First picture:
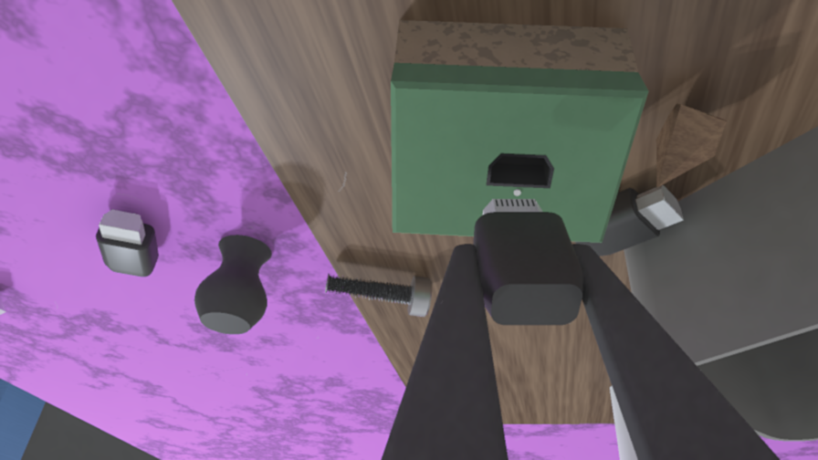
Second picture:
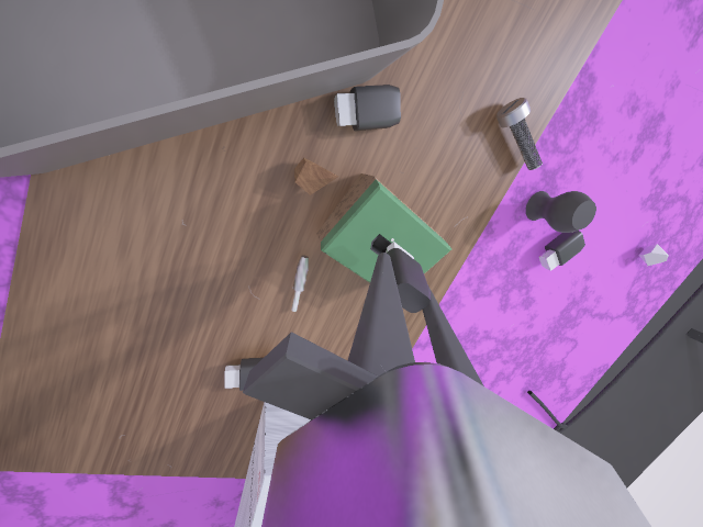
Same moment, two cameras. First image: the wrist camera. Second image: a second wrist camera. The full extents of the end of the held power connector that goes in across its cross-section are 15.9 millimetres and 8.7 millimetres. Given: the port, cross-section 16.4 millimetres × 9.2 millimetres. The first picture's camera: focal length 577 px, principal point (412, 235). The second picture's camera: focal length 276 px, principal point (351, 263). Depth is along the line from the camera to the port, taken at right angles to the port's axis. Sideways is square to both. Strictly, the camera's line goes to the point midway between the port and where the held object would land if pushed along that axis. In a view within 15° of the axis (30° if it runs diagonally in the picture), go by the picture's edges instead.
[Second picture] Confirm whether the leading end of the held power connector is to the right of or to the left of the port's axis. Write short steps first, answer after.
Tip at (398, 254), port at (383, 248)
Gap along the axis ≈ 11.7 mm
Pushed straight in, it lands at (393, 244)
Its miss has a component of 10.4 px to the right
Scale that way ≈ 1.67 px/mm
Offset = 10.4 / 1.67 = 6.2 mm
Answer: right

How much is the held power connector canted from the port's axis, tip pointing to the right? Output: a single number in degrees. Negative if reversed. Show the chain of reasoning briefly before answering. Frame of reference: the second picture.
Tip at (398, 254)
30 mm back along its center line: (406, 288)
If it were straight, that would be at (413, 286)
The difference has a component of 7.2 px to the left
At about 2.12 px/mm, that's 7.2 / 2.12 = 3.4 mm
Its tail end leans asin(3.4 / 30) = 7° that way, so its tip points to the right
Answer: +7
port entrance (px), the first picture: (520, 170)
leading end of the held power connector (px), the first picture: (512, 212)
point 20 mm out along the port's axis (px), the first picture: (527, 215)
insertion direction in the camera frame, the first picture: [0.06, -0.65, 0.76]
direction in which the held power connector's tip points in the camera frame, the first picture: [0.00, -0.58, 0.82]
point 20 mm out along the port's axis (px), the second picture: (391, 266)
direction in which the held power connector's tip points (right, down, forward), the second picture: [0.00, -0.58, 0.82]
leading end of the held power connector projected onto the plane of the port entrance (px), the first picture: (509, 186)
